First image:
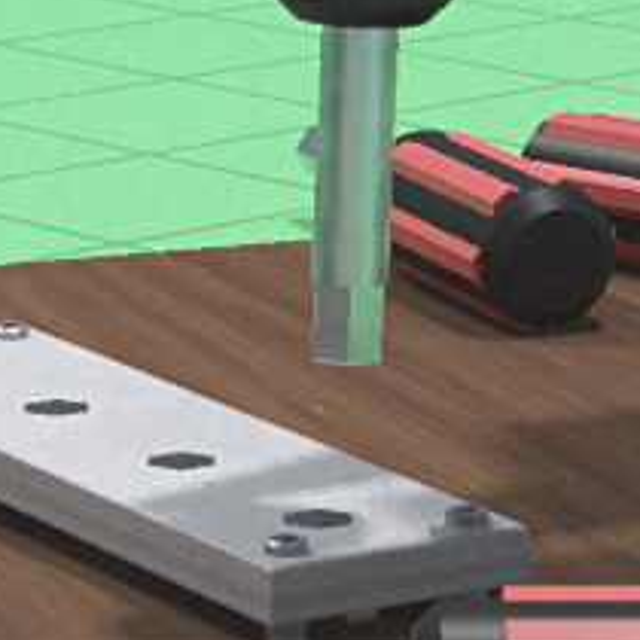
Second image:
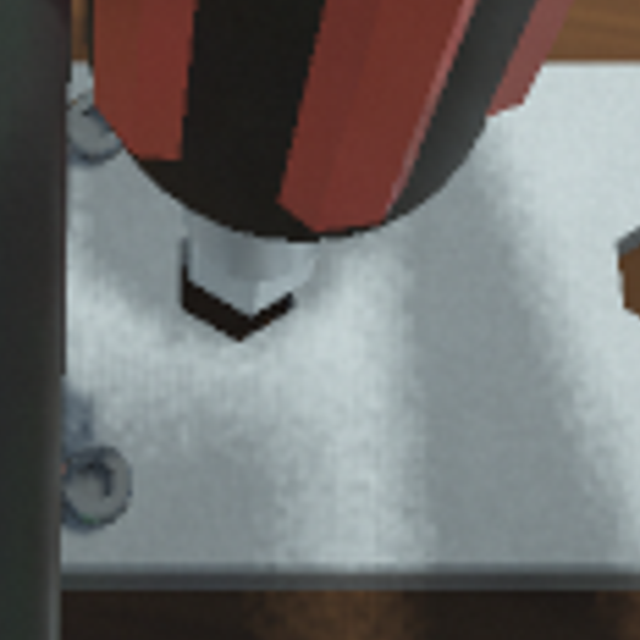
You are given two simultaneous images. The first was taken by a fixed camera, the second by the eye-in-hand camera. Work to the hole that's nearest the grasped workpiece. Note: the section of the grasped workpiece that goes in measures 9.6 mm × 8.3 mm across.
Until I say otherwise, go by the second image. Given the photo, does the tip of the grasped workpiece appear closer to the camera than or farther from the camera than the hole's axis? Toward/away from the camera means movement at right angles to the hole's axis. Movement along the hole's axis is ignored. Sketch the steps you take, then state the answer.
The second image: tip at [247, 245], hole at [236, 275]
The first image: tip at [346, 359], hole at [318, 518]
Let g be the gap along the axis, d the offset away from the second image's camera, and s the offset to the right in the second image
s ≈ 0.5 mm
In the second image it looks 2.0 mm out along the axis: 0.28 g + 0.96 d = 2.0
In the first image it looks 19.7 mm out along the axis: 0.97 g - 0.09 d + 0.24 s = 19.7
Solving: g = 19.8 mm, d = -3.7 mm
Answer: closer

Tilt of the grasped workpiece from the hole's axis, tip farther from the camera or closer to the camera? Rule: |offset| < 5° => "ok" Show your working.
Tip at [247, 245]
30 mm back along its center line: [275, 114]
If it were straight, that would be at [272, 89]
The difference has a component of 23.2 px closer to the camera
At about 16.54 px/mm, that's 23.2 / 16.54 = 1.4 mm
Its top leans asin(1.4 / 30) = 3° that way, so its tip points farther from the camera
Answer: ok
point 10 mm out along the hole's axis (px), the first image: [318, 440]
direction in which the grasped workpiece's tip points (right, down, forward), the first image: [-0.05, 0.97, 0.22]
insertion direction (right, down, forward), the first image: [-0.01, 0.97, 0.25]
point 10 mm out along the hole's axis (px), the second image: [242, 234]
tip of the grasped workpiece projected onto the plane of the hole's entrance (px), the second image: [234, 326]
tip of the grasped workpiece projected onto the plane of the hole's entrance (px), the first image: [345, 515]

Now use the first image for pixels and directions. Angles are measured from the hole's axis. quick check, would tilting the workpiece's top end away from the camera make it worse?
yes
